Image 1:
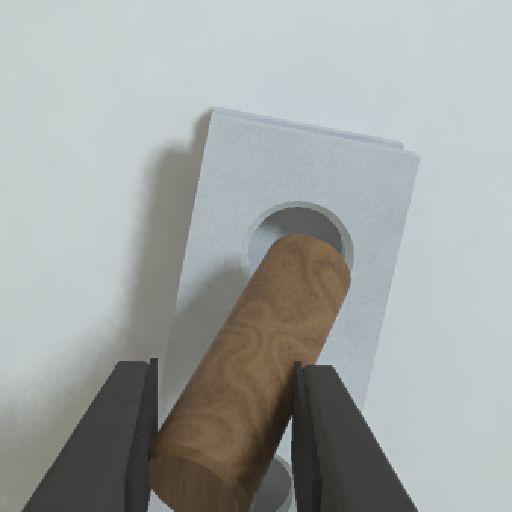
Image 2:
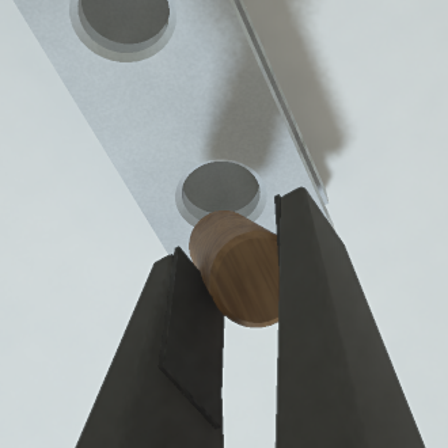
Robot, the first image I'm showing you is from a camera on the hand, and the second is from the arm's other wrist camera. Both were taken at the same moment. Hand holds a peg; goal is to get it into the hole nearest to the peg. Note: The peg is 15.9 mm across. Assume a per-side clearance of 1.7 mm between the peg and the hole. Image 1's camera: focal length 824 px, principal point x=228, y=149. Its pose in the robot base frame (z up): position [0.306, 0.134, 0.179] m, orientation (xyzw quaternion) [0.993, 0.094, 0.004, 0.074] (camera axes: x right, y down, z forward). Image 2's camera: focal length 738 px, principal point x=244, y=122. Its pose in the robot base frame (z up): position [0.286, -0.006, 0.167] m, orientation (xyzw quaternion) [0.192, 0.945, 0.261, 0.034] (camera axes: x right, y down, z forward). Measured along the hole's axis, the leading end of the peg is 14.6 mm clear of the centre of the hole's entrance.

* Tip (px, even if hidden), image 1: x=309, y=266
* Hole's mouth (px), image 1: x=297, y=256
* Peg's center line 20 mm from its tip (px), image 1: x=269, y=343
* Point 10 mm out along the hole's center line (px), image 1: x=301, y=271
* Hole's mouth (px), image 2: x=221, y=197
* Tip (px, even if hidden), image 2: x=223, y=244
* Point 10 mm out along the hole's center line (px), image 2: x=221, y=223
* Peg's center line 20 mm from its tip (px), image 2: x=234, y=256
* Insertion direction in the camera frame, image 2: [-0.04, -0.51, 0.86]
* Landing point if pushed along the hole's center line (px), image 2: x=222, y=206
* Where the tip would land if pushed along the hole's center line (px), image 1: x=303, y=245

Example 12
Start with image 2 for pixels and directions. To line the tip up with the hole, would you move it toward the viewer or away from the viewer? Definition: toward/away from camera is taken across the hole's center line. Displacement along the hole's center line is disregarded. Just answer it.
Toward

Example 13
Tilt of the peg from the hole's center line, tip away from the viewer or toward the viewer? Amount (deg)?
Away, 33°

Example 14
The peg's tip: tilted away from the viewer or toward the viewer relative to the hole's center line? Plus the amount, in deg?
Away, 33°

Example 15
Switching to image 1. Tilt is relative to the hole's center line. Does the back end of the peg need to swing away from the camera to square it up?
No

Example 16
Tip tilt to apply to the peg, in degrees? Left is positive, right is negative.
+29°

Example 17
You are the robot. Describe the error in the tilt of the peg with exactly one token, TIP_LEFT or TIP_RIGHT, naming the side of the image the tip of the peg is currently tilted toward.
TIP_RIGHT
